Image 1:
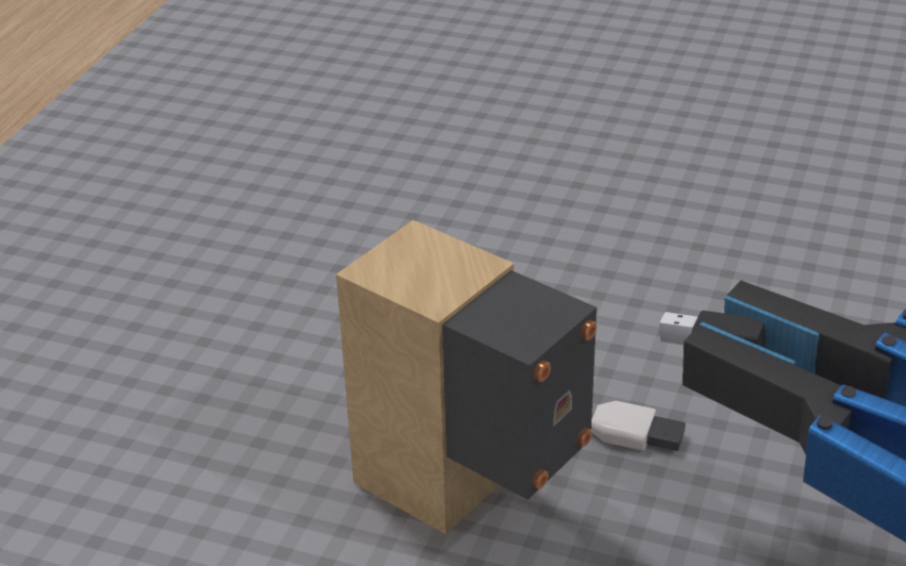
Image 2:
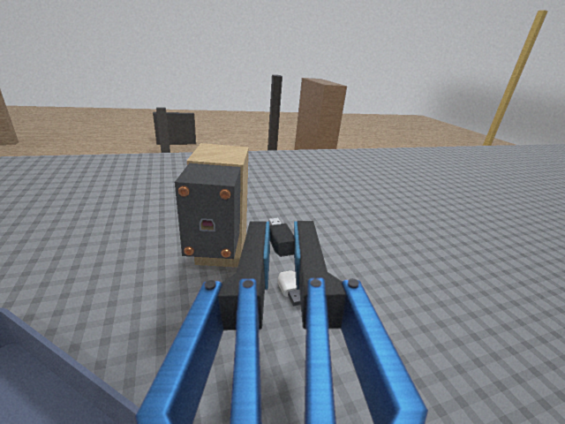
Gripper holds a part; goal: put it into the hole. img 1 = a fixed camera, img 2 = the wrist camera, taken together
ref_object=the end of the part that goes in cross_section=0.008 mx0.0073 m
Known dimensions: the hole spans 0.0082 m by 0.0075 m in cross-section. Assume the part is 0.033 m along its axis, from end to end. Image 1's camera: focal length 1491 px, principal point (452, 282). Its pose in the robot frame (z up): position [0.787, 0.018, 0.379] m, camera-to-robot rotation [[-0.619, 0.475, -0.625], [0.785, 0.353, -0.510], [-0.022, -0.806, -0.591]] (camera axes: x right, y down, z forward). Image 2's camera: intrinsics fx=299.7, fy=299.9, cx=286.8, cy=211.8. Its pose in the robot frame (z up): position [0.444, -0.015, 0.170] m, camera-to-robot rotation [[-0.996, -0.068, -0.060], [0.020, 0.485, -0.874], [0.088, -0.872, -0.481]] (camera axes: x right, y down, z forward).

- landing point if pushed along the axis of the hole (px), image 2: (274, 215)

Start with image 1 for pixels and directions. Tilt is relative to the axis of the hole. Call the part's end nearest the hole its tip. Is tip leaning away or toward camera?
toward

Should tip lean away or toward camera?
away
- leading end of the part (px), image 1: (662, 325)
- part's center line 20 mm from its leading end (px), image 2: (281, 237)
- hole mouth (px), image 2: (207, 225)
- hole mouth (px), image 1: (562, 406)
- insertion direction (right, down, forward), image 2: [-0.02, -0.48, 0.87]
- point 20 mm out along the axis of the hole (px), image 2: (200, 242)
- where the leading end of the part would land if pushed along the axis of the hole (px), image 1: (638, 315)
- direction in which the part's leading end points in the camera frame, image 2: [-0.25, -0.37, 0.90]
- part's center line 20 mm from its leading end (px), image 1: (721, 334)
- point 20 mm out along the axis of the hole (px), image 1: (615, 431)
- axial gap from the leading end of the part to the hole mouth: 9.8 mm
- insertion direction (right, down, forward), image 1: [-0.78, -0.35, 0.51]

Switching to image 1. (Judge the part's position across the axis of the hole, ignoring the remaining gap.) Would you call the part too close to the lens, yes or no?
No

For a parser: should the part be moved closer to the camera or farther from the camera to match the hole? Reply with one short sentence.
It should be moved closer to the camera.

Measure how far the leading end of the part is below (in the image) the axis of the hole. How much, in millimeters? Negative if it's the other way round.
-37.7

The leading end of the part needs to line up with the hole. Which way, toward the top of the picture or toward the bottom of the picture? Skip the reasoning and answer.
down

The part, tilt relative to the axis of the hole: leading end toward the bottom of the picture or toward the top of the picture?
down
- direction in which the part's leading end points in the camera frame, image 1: [-0.89, -0.13, 0.44]
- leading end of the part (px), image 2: (273, 223)

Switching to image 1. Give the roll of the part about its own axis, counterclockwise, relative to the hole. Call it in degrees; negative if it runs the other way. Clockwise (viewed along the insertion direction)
5

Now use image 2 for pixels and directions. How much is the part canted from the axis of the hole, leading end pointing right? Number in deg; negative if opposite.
-11

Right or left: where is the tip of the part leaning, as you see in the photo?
left
